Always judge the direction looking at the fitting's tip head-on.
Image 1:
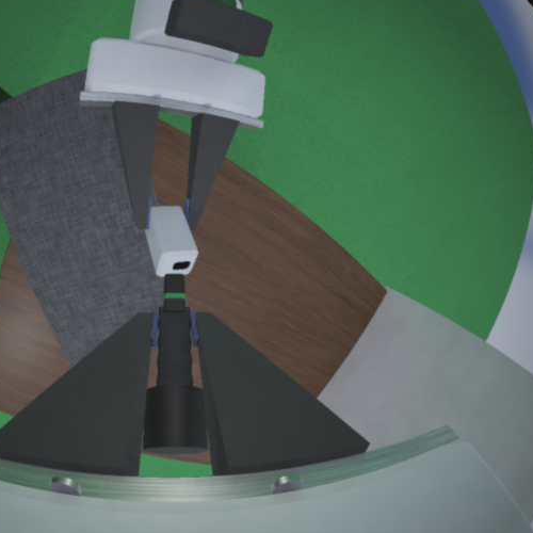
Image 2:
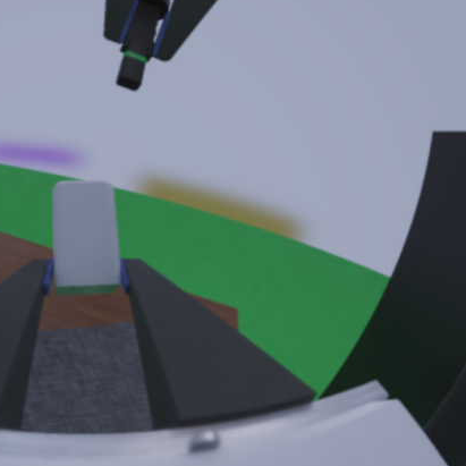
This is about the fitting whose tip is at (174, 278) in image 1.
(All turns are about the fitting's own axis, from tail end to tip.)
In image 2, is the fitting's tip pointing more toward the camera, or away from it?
toward
